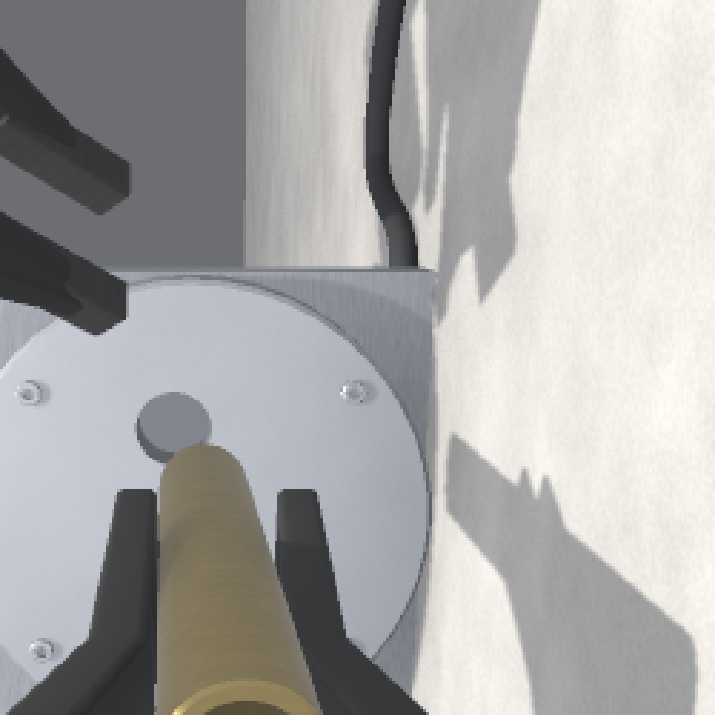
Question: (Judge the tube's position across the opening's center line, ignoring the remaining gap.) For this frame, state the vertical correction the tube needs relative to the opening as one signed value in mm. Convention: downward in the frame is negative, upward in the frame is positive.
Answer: +2.1 mm
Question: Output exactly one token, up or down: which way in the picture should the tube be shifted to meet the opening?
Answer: up
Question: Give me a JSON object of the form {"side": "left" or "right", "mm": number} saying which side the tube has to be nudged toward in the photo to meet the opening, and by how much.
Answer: {"side": "left", "mm": 6.4}
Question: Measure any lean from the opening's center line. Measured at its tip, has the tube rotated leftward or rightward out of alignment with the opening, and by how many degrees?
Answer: Leftward, 2°
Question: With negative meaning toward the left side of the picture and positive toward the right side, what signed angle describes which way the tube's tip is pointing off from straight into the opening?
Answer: -2°
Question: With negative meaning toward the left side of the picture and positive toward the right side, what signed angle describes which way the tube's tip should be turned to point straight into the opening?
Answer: +2°
